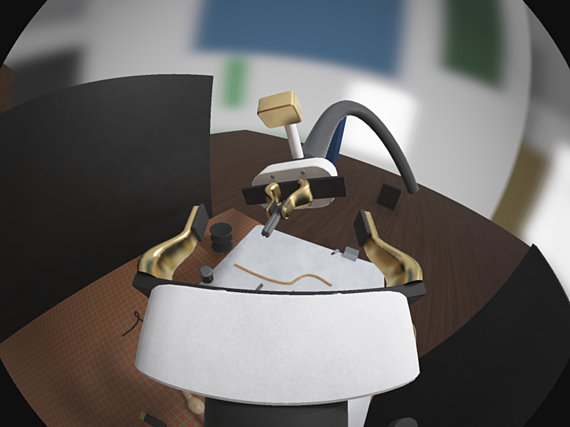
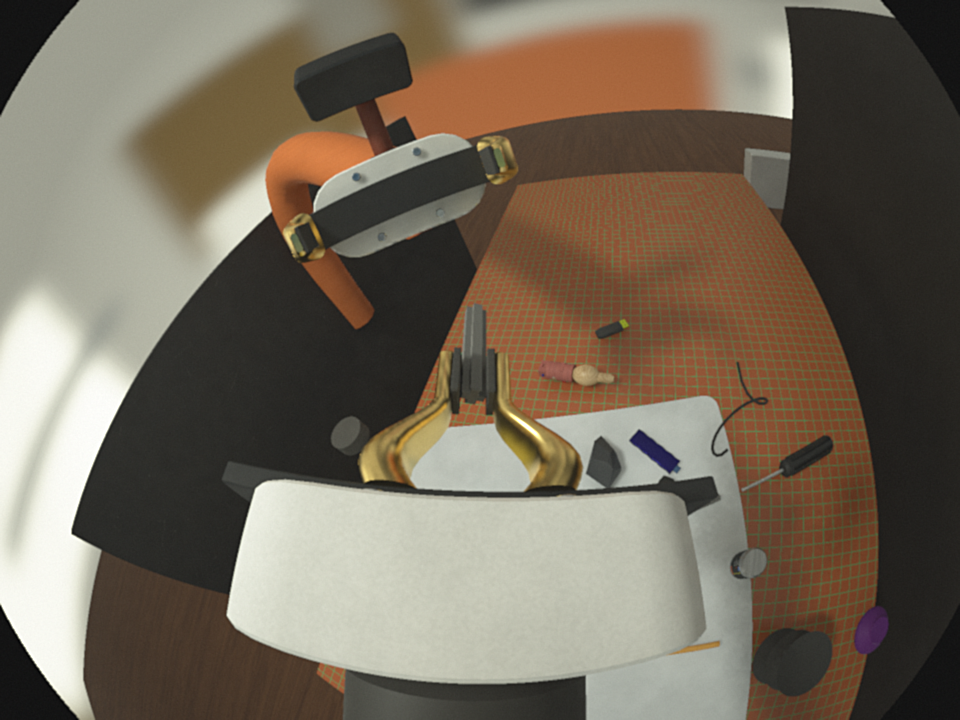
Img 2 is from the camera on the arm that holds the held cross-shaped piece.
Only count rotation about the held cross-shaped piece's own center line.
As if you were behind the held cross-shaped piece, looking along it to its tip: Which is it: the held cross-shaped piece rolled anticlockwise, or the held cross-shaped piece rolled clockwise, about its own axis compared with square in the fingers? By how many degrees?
13.8 degrees clockwise

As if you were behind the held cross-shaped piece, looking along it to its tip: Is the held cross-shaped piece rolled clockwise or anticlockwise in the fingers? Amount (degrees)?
13.8 degrees clockwise
